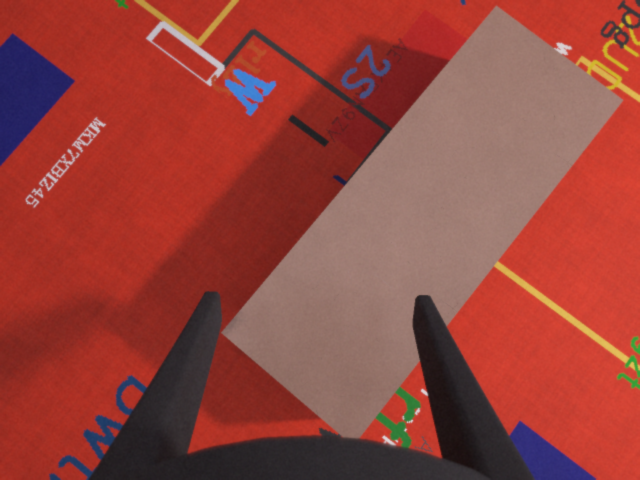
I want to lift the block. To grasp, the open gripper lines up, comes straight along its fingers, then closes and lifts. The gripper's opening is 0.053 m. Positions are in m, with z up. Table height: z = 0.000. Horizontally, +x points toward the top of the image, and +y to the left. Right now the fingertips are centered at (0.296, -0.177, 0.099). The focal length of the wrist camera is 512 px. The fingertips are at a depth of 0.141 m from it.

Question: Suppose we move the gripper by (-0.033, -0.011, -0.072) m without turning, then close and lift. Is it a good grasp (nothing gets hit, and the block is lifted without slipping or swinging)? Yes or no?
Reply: No

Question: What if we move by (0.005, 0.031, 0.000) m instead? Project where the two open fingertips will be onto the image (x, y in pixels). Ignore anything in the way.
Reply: (110, 288) and (302, 292)

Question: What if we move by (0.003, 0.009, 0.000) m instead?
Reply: (188, 294) and (380, 298)
